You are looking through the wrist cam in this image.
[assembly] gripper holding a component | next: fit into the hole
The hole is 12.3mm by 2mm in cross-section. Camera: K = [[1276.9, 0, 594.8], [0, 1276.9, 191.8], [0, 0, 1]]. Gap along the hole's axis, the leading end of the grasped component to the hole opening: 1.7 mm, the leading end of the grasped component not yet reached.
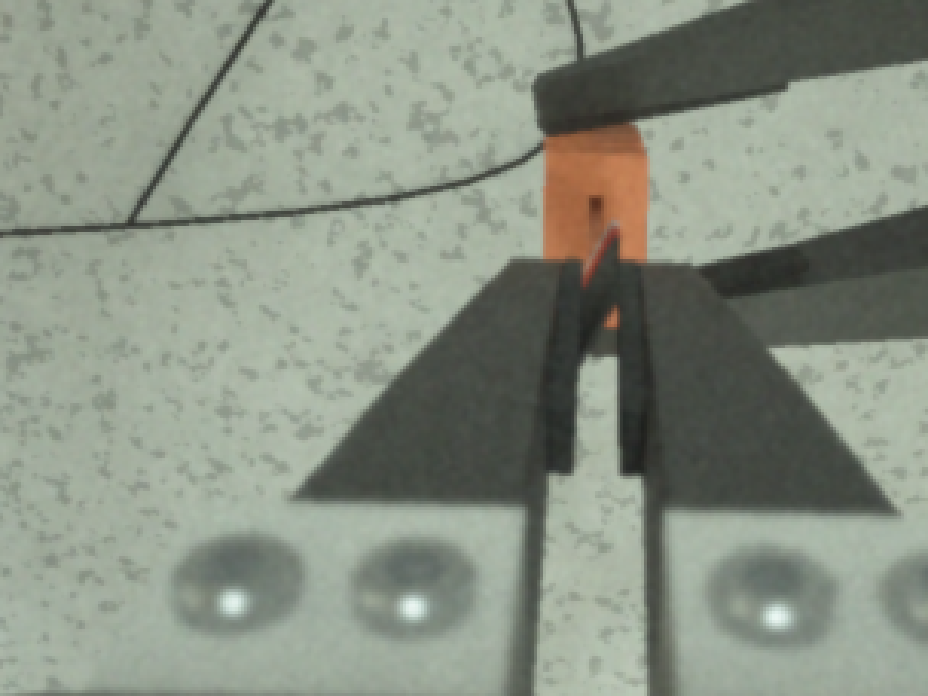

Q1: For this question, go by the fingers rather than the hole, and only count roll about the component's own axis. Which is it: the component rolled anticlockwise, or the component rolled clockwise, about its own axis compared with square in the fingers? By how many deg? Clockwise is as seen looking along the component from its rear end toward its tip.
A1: clockwise, 27°

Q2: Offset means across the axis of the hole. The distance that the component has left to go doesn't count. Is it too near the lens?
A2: No

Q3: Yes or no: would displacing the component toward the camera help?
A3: Yes

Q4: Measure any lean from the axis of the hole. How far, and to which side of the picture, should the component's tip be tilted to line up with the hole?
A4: 2° to the left

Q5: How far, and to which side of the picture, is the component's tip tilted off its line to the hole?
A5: 2° to the right

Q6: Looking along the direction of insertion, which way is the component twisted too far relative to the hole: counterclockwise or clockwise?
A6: clockwise

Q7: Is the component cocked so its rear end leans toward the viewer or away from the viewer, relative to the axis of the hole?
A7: toward

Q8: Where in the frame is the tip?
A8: (595, 256)

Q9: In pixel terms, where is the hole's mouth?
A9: (595, 241)

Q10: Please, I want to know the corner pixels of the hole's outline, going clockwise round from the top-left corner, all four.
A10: (588, 197), (603, 197), (601, 284), (587, 284)

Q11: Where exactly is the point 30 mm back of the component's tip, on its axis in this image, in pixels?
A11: (593, 321)

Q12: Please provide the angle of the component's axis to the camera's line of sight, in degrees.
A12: 14°

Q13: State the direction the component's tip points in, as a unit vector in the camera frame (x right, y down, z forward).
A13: [0.01, -0.19, 0.98]

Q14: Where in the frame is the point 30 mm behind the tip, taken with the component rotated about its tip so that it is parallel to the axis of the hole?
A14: (603, 332)

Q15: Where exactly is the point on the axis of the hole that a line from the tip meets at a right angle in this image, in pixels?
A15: (595, 244)

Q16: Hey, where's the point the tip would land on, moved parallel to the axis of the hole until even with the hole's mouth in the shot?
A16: (595, 253)
